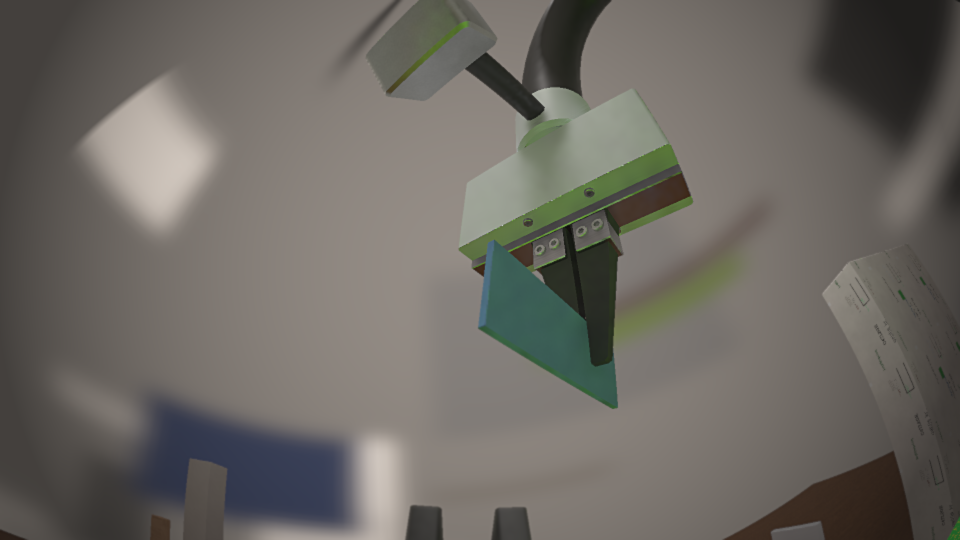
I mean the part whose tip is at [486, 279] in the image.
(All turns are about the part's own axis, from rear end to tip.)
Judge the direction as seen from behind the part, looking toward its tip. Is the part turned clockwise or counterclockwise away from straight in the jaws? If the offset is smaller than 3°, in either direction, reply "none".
none
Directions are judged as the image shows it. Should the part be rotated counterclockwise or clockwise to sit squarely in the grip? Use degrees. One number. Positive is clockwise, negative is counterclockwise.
0
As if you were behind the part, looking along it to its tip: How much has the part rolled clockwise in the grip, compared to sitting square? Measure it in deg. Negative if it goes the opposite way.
0
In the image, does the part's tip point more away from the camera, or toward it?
toward
